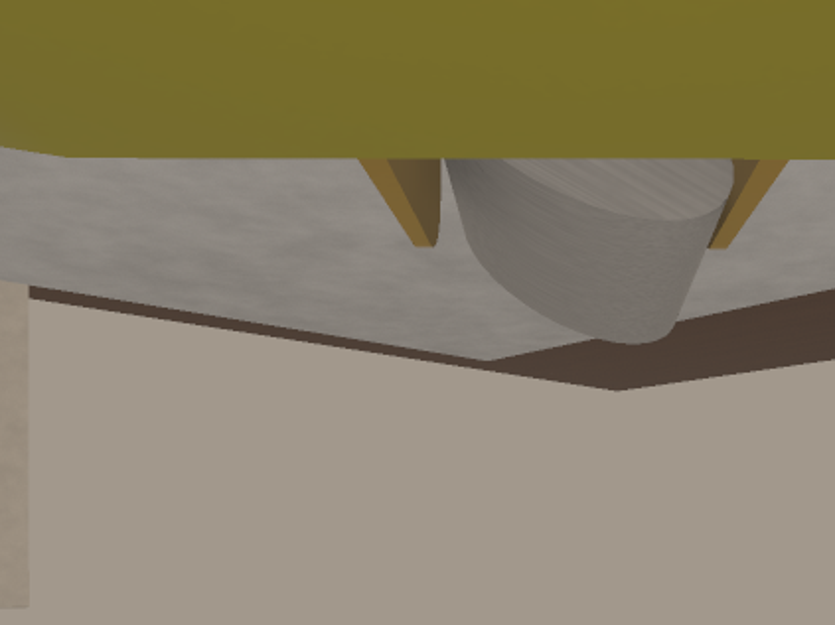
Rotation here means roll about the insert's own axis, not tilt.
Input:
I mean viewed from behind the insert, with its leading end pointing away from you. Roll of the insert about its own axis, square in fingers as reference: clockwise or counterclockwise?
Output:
clockwise
